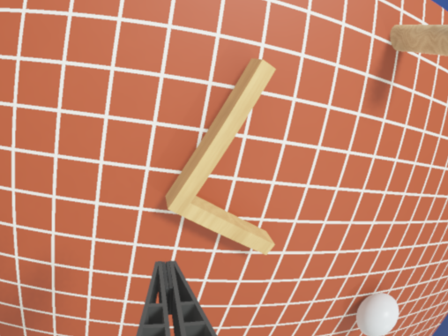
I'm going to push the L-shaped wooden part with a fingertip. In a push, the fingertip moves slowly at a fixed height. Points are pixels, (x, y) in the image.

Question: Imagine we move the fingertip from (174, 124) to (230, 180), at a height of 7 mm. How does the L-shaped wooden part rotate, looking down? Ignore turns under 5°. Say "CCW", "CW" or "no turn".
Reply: no turn
